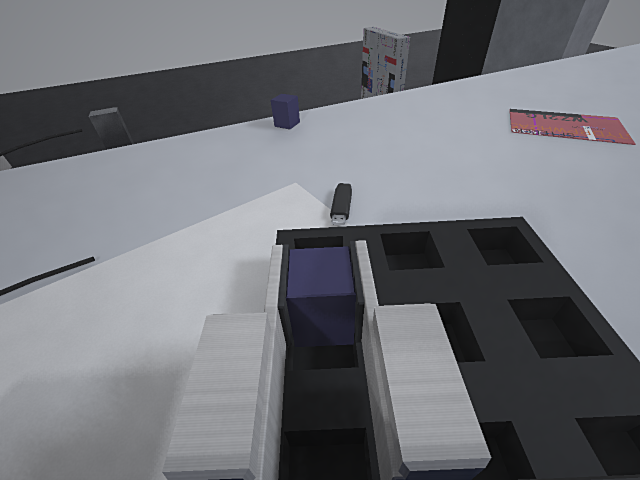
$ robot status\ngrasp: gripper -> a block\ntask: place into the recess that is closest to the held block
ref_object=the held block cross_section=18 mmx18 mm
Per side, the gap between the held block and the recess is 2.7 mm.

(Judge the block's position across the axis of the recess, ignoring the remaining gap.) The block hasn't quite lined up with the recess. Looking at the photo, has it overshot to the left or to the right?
It has overshot to the right.
